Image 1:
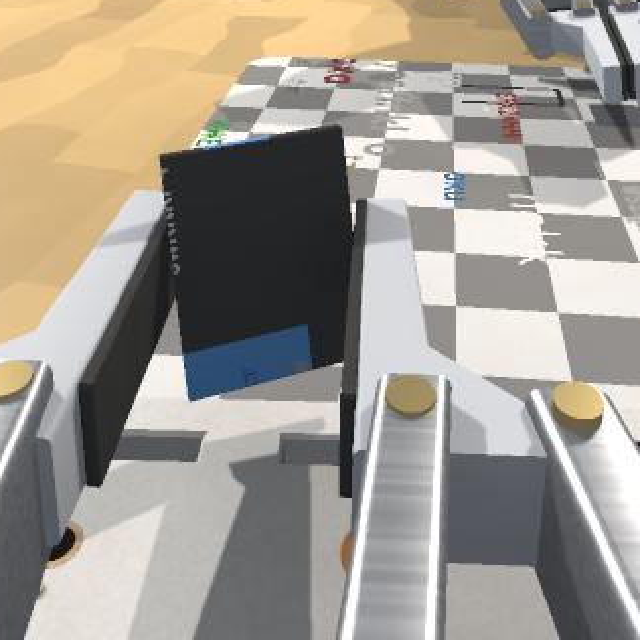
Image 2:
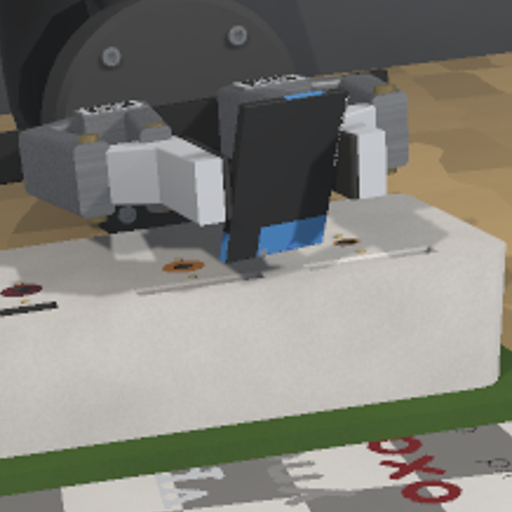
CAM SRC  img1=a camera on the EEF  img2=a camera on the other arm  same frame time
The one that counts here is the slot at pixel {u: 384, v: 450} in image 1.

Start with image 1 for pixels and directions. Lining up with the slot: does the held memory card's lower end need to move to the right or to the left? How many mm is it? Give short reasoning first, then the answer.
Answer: Bottom at (278, 376), slot at (384, 450)
Gap along the axis ≈ 6.2 mm
Pushed straight in, it lands at (279, 415)
Its miss has a component of 104.4 px to the left
Scale that way ≈ 7.6 px/mm
Offset = 104.4 / 7.6 = 13.7 mm
So: 13.7 mm right

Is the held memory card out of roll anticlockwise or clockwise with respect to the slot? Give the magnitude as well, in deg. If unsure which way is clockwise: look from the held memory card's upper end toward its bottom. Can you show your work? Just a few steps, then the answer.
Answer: Across its bottom, its midline runs from (188, 399) to (364, 354)
Matched to the slot, that would run from (190, 383) to (368, 368)
So it's rolled about 20° anticlockwise
So: 20° anticlockwise

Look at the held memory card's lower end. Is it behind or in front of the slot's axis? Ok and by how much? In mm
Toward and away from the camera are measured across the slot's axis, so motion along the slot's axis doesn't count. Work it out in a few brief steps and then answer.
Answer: Image 1: bottom at (278, 376), slot at (384, 450)
Image 2: bottom at (271, 252), slot at (198, 283)
Let g be the gap along the axis, d the offset away from image 1's camera, and s the offset to the right in image 1
s ≈ -13.7 mm
In image 1 it looks 8.4 mm out along the axis: 0.74 g + 0.67 d + 0.05 s = 8.4
In image 2 it looks 5.2 mm out along the axis: 0.96 g - 0.27 d - 0.08 s = 5.2
Solving: g = 6.2 mm, d = 6.7 mm
So: 6.7 mm behind

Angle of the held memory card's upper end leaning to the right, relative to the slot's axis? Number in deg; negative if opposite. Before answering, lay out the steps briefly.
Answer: Bottom at (278, 376)
30 mm back along its center line: (254, 154)
If it were straight, that would be at (274, 169)
The difference has a component of 24.1 px to the left
At about 7.83 px/mm, that's 24.1 / 7.83 = 3.1 mm
Its upper end leans asin(3.1 / 30) = 6° that way, so its bottom points to the right
So: -6

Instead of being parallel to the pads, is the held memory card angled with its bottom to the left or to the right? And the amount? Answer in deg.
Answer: 8° right

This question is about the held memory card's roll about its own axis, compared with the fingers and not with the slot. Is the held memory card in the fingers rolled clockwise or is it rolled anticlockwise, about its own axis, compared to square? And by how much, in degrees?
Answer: 19° anticlockwise

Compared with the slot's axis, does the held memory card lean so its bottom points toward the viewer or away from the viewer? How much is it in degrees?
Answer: 11° toward

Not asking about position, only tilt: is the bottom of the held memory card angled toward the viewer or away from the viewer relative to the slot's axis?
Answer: toward

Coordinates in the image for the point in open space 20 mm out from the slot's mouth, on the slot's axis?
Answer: (386, 313)

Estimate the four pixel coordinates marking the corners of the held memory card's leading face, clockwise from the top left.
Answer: (187, 395), (361, 350), (366, 357), (188, 403)

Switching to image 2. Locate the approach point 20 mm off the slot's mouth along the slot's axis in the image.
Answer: (193, 189)

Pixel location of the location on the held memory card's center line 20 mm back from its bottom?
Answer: (285, 157)

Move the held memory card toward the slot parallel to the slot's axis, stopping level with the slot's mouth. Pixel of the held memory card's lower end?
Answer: (272, 280)

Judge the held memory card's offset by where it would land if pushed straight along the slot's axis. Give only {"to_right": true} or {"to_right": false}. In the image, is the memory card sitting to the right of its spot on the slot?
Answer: {"to_right": true}
